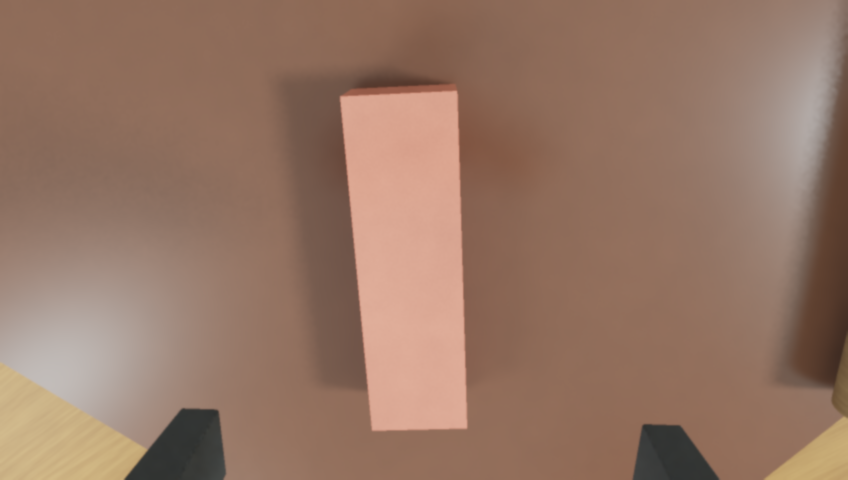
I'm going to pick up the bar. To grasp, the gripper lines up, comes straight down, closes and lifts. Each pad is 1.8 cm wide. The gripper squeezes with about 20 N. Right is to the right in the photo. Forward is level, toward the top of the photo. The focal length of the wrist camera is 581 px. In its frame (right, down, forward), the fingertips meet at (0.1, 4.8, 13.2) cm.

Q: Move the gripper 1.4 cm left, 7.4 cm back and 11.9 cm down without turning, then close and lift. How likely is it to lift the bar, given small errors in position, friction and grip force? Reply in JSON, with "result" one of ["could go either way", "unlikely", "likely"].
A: {"result": "likely"}

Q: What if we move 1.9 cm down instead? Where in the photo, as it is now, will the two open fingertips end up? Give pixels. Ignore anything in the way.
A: (249, 393) and (613, 405)

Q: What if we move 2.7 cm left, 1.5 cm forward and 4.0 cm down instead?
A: (172, 305) and (503, 315)
